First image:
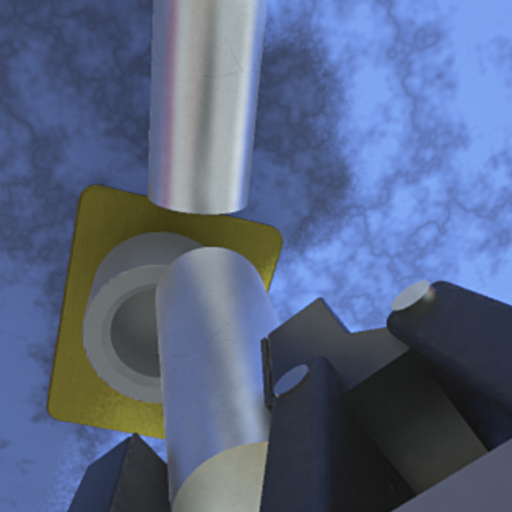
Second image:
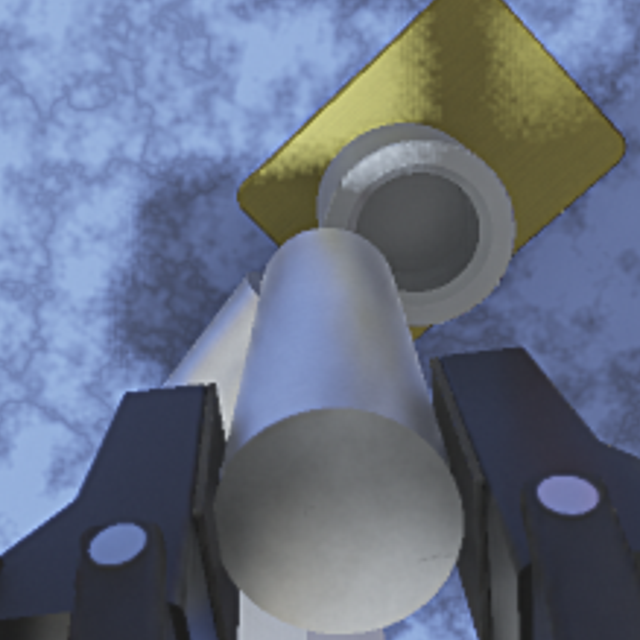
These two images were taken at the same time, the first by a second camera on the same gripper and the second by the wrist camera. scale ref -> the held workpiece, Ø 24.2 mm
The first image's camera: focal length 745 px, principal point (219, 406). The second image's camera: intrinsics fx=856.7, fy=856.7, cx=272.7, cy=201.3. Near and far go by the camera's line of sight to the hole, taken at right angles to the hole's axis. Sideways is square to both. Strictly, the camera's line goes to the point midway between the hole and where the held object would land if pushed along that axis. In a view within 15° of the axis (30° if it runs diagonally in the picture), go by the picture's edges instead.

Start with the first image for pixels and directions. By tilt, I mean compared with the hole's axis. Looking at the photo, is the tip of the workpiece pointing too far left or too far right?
It's pointing too far left.

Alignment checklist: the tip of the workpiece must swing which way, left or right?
right

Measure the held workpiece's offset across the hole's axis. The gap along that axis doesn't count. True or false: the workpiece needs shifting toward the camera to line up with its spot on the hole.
False

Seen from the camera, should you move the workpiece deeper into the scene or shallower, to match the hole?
Deeper

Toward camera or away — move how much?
15.7 mm away from the camera.

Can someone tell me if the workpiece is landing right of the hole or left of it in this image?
It's landing right of it.
